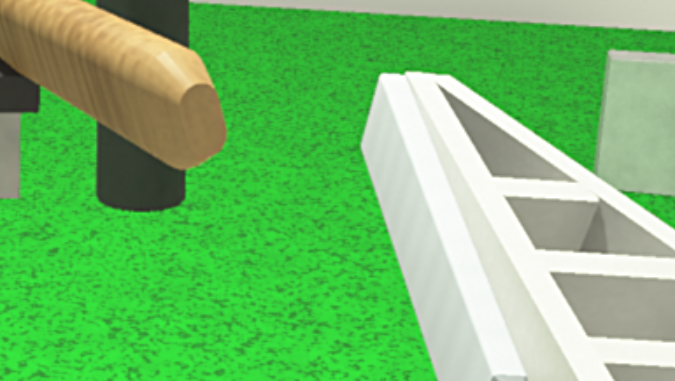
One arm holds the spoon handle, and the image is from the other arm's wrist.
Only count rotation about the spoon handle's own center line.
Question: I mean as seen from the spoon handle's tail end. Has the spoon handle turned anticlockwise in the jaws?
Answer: no

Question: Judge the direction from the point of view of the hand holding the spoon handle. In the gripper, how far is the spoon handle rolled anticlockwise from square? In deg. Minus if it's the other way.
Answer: -19

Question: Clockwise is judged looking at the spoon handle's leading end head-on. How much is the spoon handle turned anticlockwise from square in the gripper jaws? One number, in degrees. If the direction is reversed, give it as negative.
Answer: +19
